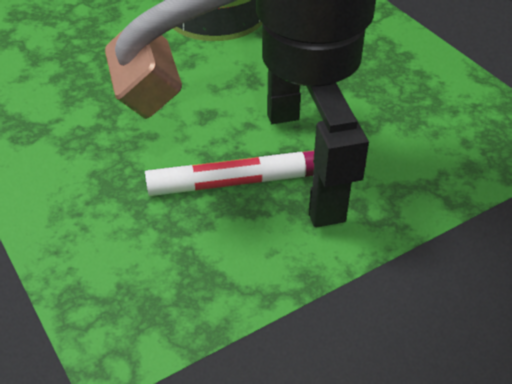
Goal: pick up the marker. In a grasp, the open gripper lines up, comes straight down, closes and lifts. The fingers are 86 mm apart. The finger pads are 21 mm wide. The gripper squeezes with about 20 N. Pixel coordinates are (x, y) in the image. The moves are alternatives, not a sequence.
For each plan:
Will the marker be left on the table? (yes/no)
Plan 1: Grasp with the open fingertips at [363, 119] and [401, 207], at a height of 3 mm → yes
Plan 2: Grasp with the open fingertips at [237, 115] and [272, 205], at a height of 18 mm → yes
